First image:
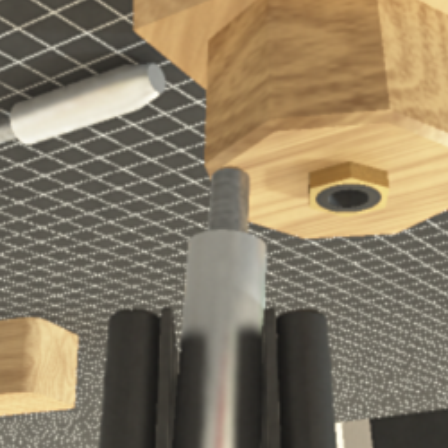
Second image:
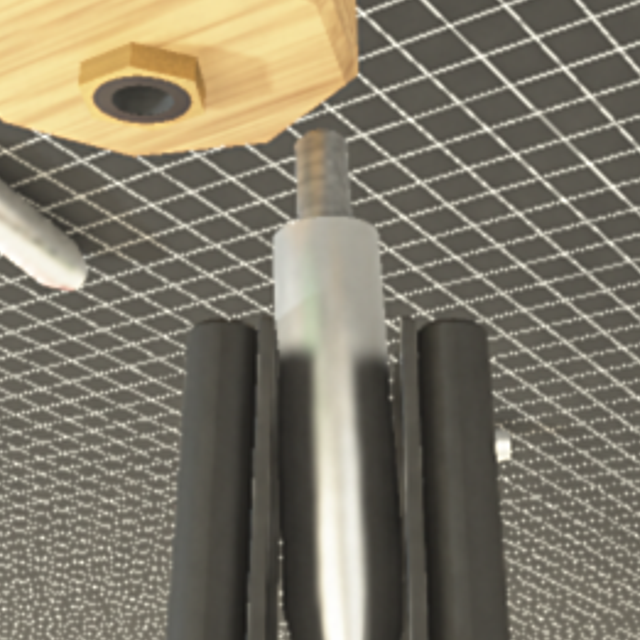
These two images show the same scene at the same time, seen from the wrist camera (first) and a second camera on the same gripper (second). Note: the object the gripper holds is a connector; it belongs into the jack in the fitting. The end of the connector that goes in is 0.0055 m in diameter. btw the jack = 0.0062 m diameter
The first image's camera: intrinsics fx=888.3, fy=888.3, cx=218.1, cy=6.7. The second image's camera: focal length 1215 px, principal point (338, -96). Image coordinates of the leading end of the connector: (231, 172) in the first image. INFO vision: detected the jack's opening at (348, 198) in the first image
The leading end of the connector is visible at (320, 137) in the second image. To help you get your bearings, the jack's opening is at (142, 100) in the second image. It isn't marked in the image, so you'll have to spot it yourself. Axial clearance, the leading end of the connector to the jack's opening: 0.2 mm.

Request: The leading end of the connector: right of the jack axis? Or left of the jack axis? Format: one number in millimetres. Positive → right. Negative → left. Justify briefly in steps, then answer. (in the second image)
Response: Leading end at (320, 137), jack at (142, 100)
Gap along the axis ≈ 0.2 mm
Pushed straight in, it lands at (320, 135)
Its miss has a component of 179.3 px right
Scale that way ≈ 9.75 px/mm
Offset = 179.3 / 9.75 = 18.4 mm
So: 18.4

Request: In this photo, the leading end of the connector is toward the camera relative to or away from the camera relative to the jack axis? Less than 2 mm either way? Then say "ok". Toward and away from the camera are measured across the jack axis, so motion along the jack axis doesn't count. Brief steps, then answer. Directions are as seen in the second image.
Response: The second image: leading end at (320, 137), jack at (142, 100)
The first image: leading end at (231, 172), jack at (348, 198)
Let g be the gap along the axis, d the offset away from the second image's camera, and s the offset to the right in the second image
s ≈ 18.4 mm
In the second image it looks 2.7 mm out along the axis: 0.88 g + 0.47 d - 0.04 s = 2.7
In the first image it looks -4.4 mm out along the axis: 0.9 g - 0.42 d - 0.1 s = -4.4
Solving: g = 0.3 mm, d = 6.7 mm
So: Away

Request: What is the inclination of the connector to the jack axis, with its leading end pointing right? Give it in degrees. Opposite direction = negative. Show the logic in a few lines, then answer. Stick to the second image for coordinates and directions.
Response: Leading end at (320, 137)
30 mm back along its center line: (336, 439)
If it were straight, that would be at (323, 440)
The difference has a component of 12.9 px right
At about 11.02 px/mm, that's 12.9 / 11.02 = 1.2 mm
Its rear end leans asin(1.2 / 30) = 2° that way, so its leading end points left
So: -2
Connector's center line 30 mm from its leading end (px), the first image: (219, 394)
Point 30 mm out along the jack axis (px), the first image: (365, 411)
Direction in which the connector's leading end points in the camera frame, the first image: [0.06, -0.79, 0.61]
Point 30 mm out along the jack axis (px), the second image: (113, 415)
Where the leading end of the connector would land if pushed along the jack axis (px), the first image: (231, 170)
